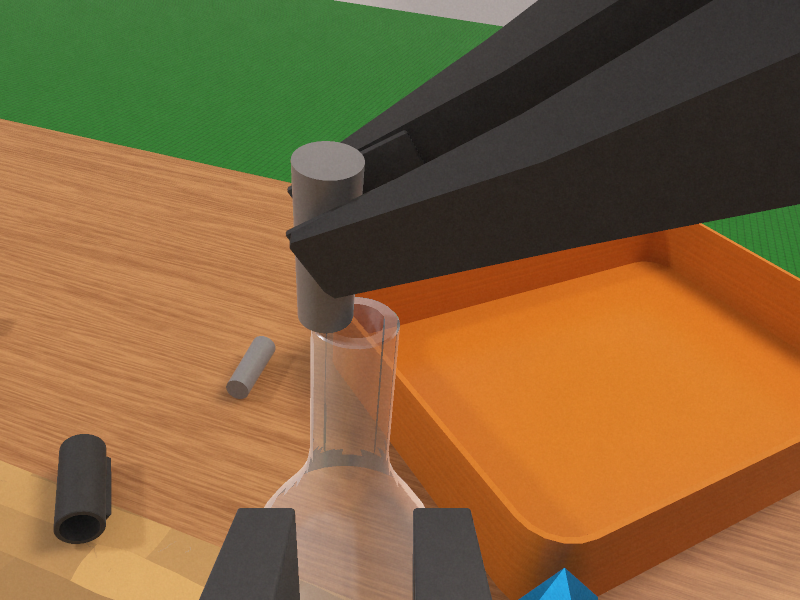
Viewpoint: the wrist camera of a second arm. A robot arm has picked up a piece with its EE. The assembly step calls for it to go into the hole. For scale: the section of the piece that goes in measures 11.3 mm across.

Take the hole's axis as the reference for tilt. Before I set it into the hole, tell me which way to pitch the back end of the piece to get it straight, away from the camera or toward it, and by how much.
Away from the camera by 9°
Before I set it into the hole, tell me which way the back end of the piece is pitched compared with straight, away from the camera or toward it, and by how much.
Toward the camera by 9°
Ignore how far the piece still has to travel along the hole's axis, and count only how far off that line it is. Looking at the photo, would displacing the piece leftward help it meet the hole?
No
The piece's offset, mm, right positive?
-5.9 mm
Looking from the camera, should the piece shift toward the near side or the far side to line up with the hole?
Far side
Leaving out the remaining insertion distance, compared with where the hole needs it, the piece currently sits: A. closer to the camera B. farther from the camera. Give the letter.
A
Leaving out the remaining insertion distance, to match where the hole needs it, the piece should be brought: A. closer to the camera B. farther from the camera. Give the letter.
B
